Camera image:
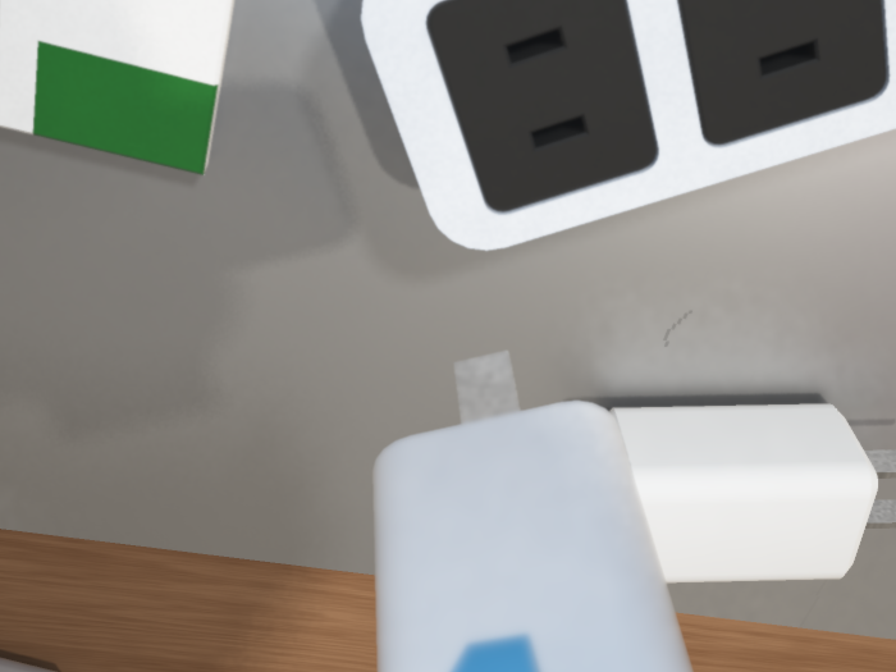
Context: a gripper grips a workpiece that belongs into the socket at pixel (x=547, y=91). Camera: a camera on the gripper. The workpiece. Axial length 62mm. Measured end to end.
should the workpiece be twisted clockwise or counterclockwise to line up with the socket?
counterclockwise
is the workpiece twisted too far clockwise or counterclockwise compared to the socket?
clockwise
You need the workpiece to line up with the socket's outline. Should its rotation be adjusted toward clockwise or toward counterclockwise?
It should be adjusted toward counterclockwise.
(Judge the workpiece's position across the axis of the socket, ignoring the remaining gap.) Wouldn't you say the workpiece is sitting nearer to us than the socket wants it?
No
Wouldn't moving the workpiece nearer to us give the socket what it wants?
Yes
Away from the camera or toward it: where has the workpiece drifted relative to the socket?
Away from it
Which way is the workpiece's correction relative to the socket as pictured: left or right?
Right
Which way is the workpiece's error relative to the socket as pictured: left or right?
Left
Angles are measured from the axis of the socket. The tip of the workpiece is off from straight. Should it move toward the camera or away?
away
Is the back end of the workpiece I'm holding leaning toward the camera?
No.
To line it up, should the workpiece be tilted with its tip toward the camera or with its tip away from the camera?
Tilt it 4° with its tip away from the camera.
